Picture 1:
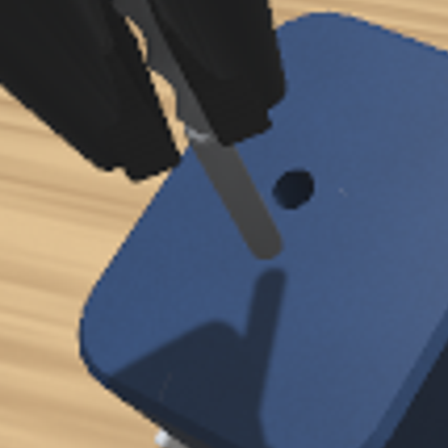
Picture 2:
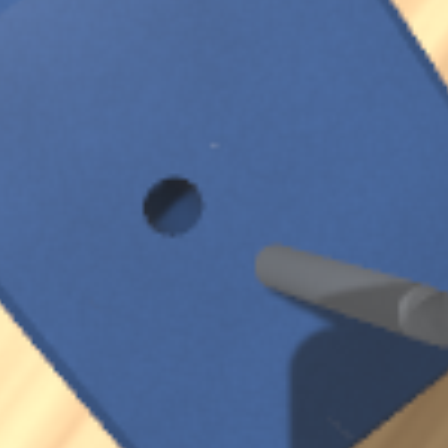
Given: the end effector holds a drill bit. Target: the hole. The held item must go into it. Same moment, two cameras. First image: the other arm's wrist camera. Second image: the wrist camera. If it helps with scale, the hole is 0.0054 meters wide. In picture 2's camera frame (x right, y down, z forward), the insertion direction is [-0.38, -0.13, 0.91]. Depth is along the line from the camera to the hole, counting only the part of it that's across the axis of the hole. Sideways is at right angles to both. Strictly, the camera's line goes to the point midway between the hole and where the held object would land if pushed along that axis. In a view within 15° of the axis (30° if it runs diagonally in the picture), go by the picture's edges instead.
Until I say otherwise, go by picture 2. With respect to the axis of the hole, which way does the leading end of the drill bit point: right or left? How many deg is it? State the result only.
7° left
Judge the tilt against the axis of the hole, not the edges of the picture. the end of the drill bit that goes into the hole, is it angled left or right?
left
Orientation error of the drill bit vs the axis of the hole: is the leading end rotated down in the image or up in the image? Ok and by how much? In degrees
8° down
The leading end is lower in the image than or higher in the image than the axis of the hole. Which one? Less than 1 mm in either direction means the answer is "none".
Lower
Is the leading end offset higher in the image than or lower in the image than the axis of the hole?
Lower
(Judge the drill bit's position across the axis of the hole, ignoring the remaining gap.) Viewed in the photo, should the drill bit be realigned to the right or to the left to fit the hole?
Left
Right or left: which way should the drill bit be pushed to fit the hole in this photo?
It should be pushed to the left.
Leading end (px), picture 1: (267, 246)
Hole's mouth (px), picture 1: (293, 189)
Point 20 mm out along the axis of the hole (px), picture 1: (224, 104)
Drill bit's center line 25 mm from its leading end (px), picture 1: (212, 145)
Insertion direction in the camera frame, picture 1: [0.26, 0.42, 0.87]
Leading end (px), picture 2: (273, 265)
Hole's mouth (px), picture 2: (173, 206)
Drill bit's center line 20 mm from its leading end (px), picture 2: (369, 295)
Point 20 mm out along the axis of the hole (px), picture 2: (224, 268)
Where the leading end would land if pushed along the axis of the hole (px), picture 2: (262, 253)
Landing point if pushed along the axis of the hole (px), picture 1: (280, 261)
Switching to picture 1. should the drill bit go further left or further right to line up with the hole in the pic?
further right
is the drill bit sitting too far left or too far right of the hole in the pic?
too far left
